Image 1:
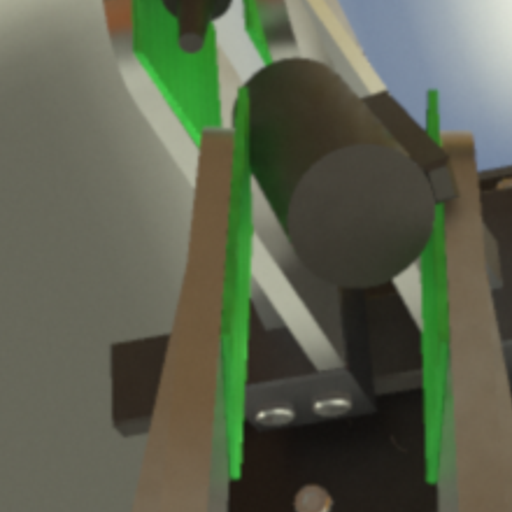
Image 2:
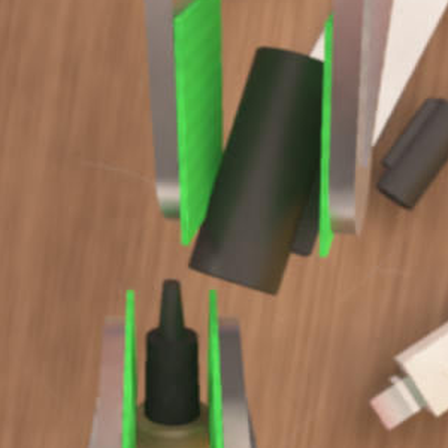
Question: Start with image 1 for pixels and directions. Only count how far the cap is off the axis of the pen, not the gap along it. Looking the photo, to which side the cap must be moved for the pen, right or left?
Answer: Left
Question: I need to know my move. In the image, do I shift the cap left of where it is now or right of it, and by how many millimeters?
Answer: Left of it, 9.8 mm
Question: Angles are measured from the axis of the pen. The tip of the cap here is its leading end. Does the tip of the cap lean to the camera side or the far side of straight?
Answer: It leans to the far side, by 25°.
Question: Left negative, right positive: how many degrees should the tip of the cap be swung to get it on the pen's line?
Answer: 10°
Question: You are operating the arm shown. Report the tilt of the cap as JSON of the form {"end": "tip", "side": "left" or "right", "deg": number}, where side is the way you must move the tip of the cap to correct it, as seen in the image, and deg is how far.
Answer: {"end": "tip", "side": "right", "deg": 10}
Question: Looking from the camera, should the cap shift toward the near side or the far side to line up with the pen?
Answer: Near side
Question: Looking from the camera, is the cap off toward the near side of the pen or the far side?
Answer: Far side
